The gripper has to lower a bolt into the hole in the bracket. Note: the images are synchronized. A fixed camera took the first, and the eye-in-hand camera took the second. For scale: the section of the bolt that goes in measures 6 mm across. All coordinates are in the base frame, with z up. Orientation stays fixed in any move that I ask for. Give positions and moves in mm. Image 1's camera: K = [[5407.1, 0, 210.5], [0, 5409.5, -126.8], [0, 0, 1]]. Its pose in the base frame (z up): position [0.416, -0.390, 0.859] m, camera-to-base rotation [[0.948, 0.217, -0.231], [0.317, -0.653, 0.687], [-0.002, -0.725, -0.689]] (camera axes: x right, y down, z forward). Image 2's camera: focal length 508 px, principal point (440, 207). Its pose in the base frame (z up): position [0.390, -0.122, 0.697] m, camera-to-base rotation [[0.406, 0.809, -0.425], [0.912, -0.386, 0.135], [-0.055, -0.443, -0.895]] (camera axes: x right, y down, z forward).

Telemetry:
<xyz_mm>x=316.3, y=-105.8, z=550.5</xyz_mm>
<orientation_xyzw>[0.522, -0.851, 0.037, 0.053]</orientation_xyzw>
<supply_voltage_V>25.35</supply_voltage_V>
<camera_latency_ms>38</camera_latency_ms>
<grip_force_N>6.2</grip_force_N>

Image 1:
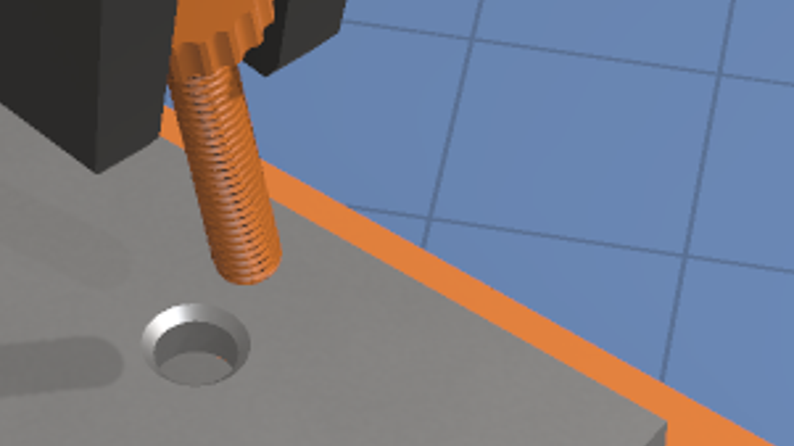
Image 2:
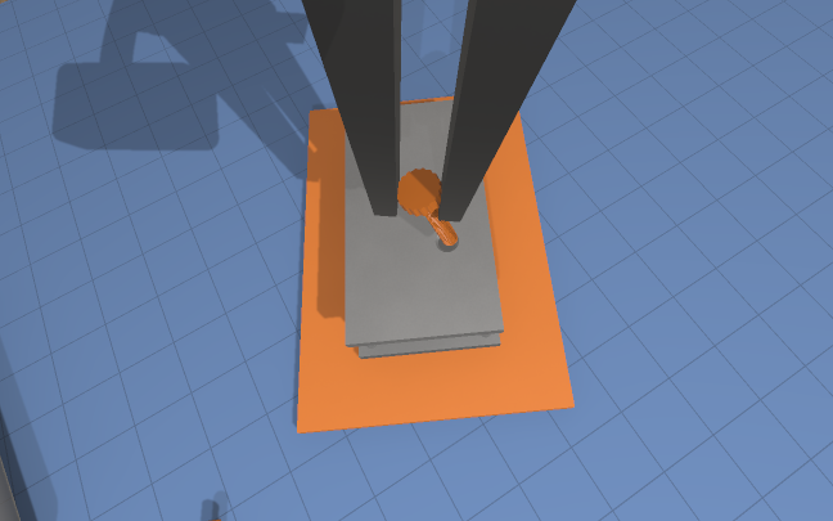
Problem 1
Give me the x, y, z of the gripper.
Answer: x=316.3, y=-105.8, z=550.5

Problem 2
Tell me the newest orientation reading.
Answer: [0.522, -0.851, 0.037, 0.053]
